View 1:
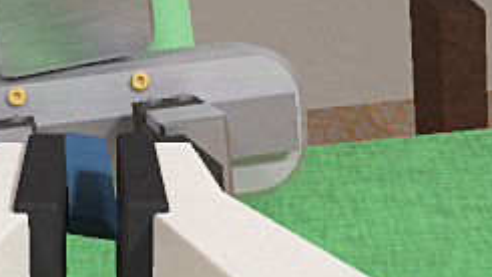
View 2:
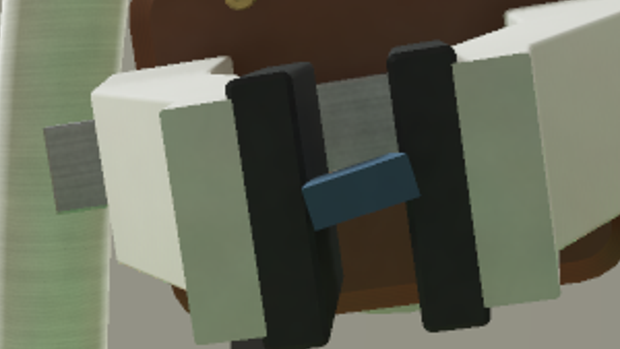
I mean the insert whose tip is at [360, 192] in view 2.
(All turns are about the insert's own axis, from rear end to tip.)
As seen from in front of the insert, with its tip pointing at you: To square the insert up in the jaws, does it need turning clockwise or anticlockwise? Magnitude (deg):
clockwise, 10°

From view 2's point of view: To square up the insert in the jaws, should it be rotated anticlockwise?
no

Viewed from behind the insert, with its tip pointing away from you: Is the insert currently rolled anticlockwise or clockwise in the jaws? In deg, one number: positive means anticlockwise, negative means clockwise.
-10

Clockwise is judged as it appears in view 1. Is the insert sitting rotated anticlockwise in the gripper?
no
